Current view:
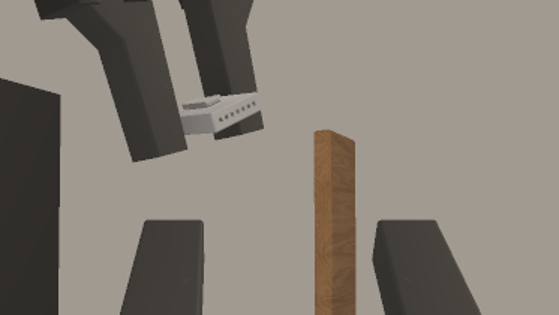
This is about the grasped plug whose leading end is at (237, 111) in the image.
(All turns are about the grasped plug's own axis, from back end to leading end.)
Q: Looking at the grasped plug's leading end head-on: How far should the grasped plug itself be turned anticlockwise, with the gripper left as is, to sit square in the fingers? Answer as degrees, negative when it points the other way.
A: -9

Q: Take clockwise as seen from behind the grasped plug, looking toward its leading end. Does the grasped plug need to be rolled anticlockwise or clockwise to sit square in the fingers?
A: anticlockwise

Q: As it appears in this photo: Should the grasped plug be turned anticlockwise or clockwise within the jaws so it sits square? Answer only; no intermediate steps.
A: clockwise
